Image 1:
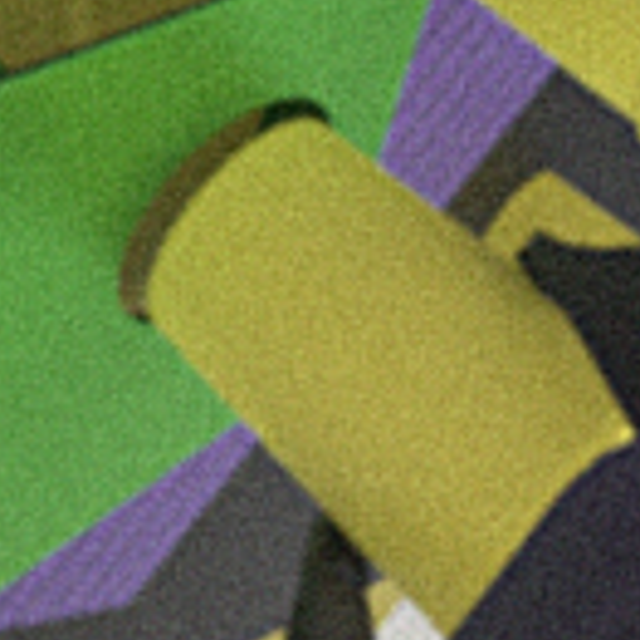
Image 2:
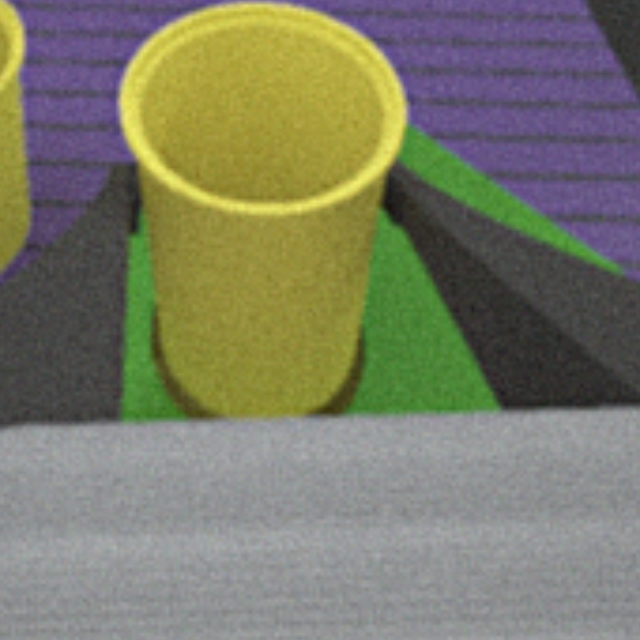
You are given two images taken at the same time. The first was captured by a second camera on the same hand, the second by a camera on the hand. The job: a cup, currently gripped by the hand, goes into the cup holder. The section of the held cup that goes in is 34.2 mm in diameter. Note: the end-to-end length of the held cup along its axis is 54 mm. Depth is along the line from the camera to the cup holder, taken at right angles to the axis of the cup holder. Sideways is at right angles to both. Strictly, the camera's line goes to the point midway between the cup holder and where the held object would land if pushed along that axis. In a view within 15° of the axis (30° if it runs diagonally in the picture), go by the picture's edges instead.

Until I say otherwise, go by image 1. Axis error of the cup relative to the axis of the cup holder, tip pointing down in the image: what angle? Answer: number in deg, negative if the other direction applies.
2
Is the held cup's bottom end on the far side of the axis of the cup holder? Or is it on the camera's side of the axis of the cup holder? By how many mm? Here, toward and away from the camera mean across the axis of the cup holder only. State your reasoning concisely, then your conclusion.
Image 1: tip at [247, 226], cup holder at [231, 212]
Image 2: tip at [257, 320], cup holder at [256, 333]
Let g be the gap along the axis, d the offset away from image 1's camera, and s the offset downward in image 1
s ≈ -0.1 mm
In image 1 it looks 2.9 mm out along the axis: 0.89 g + 0.45 d = 2.9
In image 2 it looks 1.9 mm out along the axis: 0.51 g + 0.86 d - 0.03 s = 1.9
Solving: g = 3.1 mm, d = 0.4 mm
Answer: 0.4 mm to the far side
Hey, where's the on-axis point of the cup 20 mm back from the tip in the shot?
[355, 323]
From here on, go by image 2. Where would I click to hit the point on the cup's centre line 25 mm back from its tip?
[258, 227]
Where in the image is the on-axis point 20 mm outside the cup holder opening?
[262, 263]
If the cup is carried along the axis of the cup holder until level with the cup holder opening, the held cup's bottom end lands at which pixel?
[256, 330]
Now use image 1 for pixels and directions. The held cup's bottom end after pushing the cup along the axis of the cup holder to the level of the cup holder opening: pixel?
[233, 212]
